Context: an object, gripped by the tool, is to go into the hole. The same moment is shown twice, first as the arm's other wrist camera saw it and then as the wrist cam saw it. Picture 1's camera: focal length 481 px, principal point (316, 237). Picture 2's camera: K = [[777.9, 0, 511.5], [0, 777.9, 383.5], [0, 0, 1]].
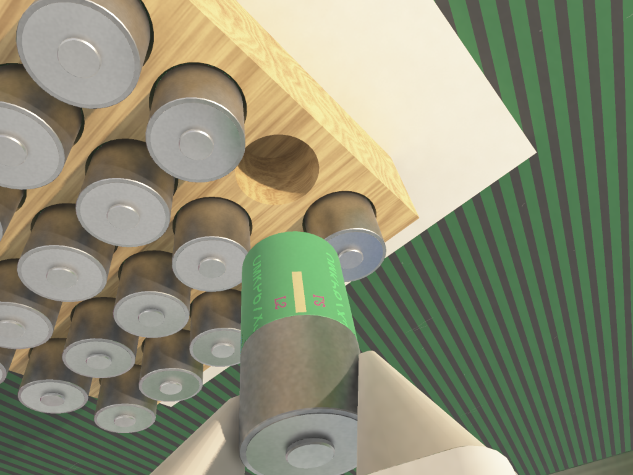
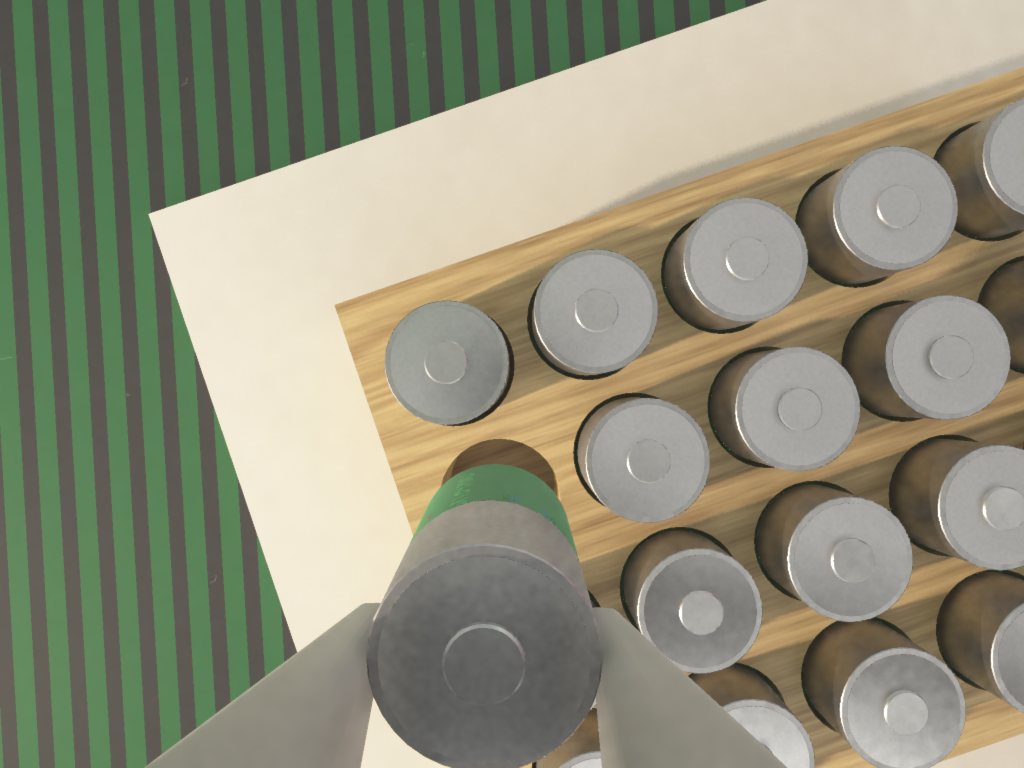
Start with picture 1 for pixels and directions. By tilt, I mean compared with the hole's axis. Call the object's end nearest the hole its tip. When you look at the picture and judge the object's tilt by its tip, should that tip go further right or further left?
The tip should go further left.
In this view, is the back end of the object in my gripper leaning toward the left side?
Yes
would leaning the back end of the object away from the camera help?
yes
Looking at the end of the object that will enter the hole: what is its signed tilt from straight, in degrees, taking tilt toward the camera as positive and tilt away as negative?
-4.5°
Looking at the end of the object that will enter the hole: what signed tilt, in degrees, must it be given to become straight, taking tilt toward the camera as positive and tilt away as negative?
4.5°
